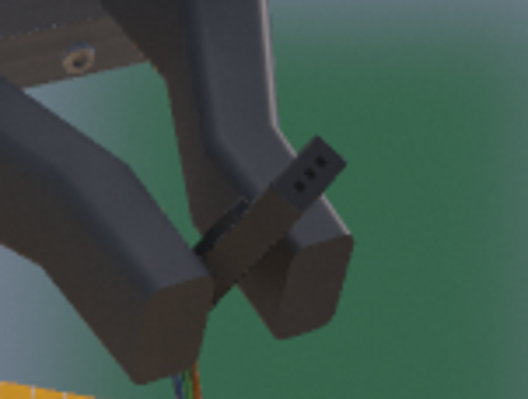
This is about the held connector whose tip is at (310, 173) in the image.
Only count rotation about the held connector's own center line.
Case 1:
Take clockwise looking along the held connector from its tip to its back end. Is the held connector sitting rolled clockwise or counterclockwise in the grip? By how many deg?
28.7° counterclockwise
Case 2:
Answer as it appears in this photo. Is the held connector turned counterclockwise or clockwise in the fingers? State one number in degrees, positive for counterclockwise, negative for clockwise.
28.7
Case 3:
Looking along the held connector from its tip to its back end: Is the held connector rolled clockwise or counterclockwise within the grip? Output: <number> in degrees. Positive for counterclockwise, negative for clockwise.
28.7
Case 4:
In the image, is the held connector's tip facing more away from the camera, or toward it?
toward
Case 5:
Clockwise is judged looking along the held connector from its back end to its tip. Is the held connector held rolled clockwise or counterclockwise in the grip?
clockwise
